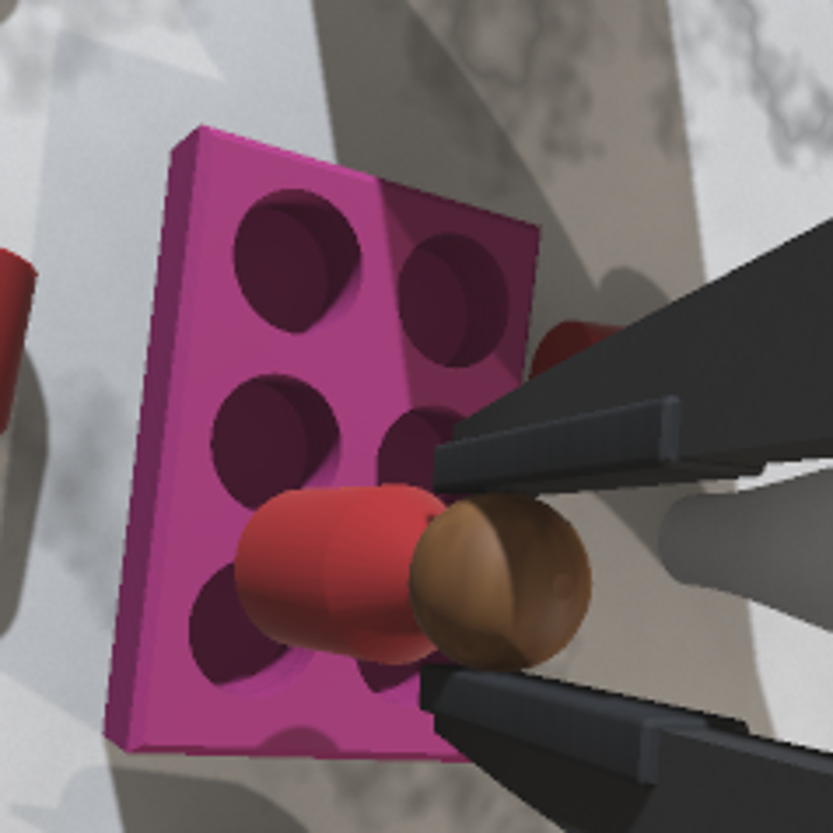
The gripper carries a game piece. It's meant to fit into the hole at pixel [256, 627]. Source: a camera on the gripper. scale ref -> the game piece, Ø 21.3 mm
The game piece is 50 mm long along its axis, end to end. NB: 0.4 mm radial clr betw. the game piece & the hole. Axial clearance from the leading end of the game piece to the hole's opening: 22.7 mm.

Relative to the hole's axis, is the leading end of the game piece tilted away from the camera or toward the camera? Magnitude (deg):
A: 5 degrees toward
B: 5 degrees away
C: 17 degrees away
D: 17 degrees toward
A
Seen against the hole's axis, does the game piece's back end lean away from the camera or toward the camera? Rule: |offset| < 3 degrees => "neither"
Away
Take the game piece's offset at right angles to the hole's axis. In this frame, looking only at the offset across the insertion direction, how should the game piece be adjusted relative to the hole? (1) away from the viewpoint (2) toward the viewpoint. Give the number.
1
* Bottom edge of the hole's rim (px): [240, 697]
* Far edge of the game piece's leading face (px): [363, 582]
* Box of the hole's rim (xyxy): [188, 556, 320, 697]
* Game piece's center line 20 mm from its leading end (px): [387, 574]
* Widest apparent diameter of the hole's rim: 142 px
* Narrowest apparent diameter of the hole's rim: 130 px
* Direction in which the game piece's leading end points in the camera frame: [-0.54, -0.04, 0.84]
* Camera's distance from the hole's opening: 17.4 cm
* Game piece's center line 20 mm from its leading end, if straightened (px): [373, 578]
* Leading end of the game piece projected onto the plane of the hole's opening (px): [240, 558]
